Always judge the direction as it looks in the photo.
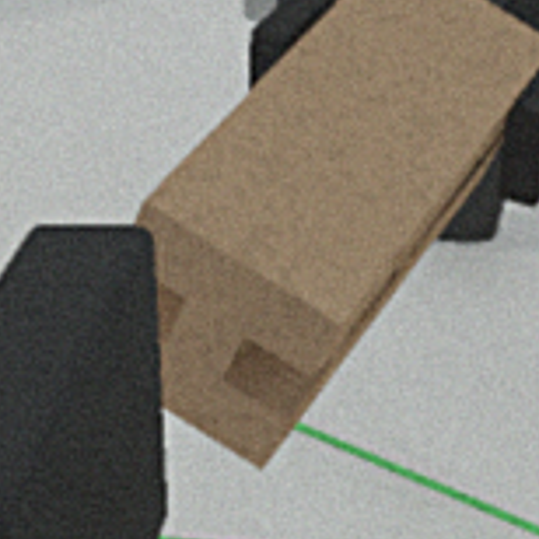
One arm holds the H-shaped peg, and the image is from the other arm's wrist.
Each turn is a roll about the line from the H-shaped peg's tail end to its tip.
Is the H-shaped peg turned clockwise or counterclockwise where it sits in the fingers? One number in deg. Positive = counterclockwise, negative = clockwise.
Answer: -19.7
